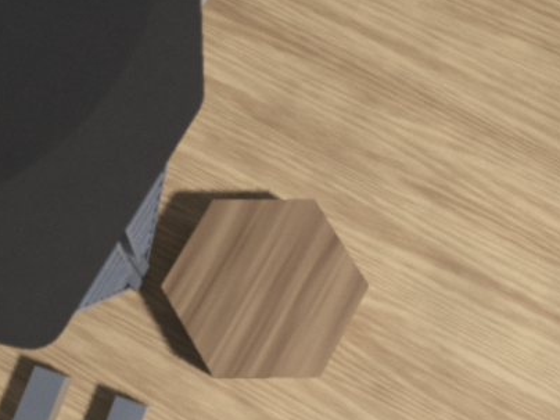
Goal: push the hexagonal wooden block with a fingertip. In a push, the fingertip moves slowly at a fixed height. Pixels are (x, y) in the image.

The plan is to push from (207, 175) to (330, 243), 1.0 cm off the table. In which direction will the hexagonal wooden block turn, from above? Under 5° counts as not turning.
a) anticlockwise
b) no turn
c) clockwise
c
